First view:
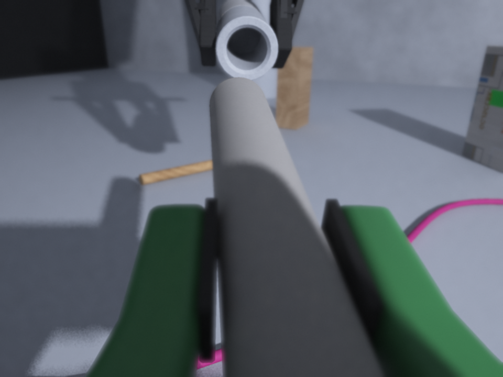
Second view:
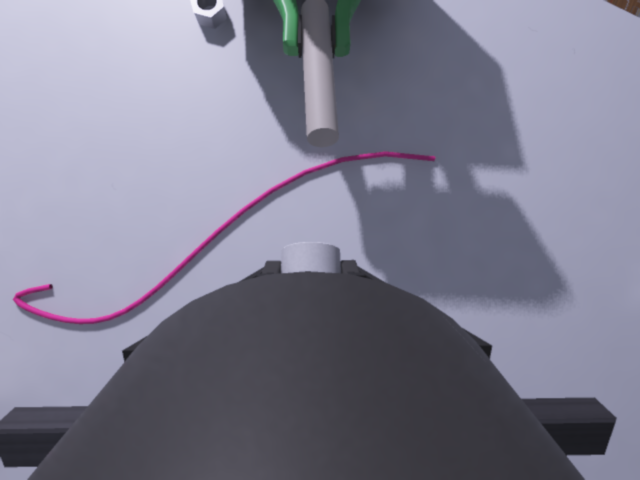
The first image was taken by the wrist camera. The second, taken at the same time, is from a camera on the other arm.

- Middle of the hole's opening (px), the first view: (247, 50)
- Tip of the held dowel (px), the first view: (237, 105)
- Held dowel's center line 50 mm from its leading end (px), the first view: (269, 243)
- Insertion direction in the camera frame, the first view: [-0.07, -0.54, 0.84]
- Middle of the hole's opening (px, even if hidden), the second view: (310, 250)
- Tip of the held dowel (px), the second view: (323, 138)
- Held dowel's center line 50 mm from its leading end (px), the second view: (317, 47)
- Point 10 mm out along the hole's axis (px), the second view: (310, 225)
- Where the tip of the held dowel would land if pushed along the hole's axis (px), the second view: (325, 251)
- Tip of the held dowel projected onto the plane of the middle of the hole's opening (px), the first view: (231, 55)
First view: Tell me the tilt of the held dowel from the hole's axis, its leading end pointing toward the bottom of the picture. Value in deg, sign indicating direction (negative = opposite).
0
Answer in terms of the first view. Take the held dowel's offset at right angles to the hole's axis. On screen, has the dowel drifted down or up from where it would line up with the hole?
Down
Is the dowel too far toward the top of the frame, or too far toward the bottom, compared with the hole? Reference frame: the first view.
Too far toward the bottom
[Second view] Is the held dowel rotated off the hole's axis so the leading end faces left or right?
Right
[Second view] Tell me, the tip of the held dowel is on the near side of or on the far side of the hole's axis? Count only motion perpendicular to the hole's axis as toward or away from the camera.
Far side
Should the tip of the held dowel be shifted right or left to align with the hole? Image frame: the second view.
Left
